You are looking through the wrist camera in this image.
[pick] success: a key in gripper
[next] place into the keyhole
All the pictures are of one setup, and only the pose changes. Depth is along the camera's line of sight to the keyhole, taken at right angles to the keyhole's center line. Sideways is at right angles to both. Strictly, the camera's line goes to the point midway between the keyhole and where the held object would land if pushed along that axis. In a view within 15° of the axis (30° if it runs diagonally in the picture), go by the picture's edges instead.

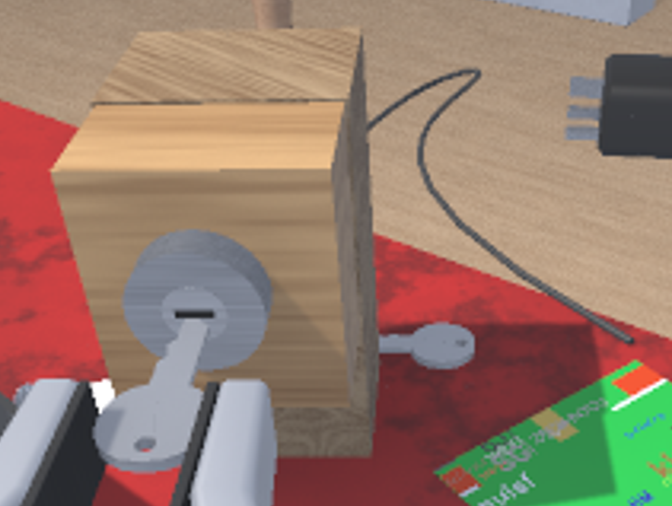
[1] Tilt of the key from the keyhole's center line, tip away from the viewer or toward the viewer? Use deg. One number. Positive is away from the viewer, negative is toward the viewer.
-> 0
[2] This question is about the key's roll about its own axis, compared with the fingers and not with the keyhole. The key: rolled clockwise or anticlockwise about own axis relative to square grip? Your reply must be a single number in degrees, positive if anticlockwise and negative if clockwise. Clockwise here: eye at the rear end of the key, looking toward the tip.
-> 0
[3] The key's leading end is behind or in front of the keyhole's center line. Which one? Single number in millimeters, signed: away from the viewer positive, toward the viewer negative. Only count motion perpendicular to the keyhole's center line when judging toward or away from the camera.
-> 0.0
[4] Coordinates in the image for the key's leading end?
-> x=192, y=321
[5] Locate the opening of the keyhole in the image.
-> x=194, y=314
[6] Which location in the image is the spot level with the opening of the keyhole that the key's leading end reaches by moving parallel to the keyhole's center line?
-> x=194, y=314

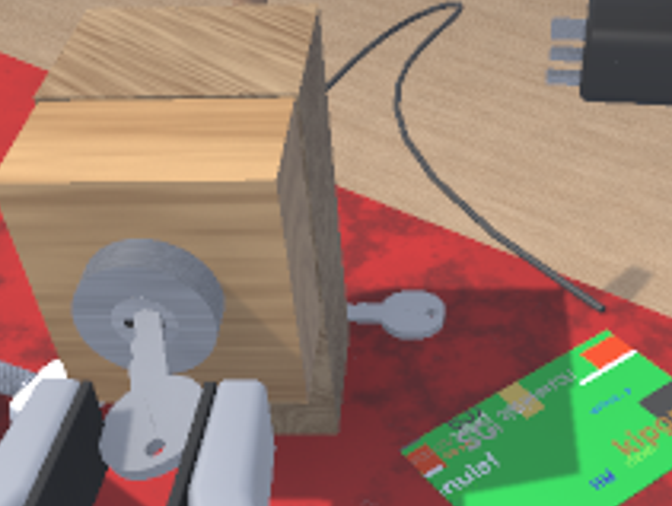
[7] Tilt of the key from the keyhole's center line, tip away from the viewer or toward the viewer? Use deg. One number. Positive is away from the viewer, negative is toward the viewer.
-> 8
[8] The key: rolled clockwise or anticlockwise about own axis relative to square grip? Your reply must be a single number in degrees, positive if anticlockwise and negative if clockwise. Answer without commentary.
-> 15
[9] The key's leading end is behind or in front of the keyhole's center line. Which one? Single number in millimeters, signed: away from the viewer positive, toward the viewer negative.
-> -3.0
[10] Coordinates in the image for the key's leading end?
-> x=141, y=314
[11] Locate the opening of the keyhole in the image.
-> x=144, y=323
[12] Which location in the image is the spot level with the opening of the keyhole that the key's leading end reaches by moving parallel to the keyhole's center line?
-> x=142, y=312

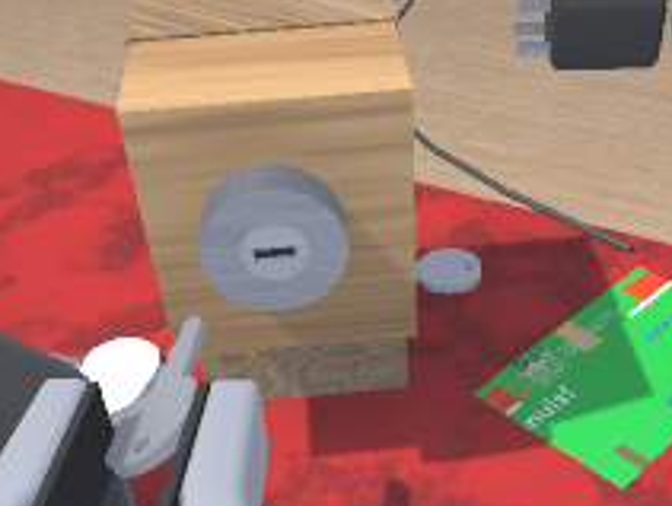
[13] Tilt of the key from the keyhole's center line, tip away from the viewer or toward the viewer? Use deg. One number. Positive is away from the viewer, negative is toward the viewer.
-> 2
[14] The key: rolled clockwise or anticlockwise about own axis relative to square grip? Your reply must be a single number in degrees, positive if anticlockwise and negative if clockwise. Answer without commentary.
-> 32
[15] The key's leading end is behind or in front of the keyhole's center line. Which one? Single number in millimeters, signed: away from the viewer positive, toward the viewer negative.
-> 15.2
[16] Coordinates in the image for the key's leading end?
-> x=192, y=321
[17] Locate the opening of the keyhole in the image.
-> x=274, y=252
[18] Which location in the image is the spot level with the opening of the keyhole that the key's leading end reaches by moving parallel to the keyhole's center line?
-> x=193, y=307

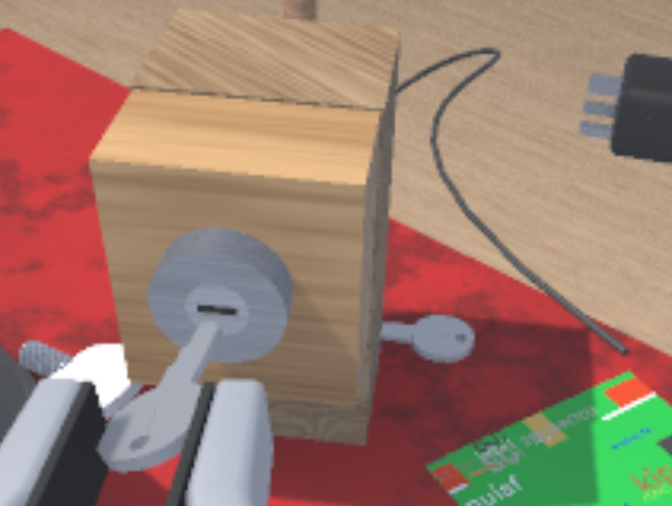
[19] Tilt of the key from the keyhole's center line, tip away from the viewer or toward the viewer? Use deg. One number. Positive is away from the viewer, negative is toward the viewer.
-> 3
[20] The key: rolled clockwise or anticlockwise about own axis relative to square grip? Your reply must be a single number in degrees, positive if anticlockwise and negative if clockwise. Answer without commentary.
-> 19
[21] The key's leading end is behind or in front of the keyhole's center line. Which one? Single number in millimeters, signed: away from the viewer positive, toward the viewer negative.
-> -1.8
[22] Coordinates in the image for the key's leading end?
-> x=208, y=325
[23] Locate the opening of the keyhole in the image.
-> x=217, y=310
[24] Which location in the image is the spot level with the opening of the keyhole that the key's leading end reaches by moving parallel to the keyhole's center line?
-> x=216, y=303
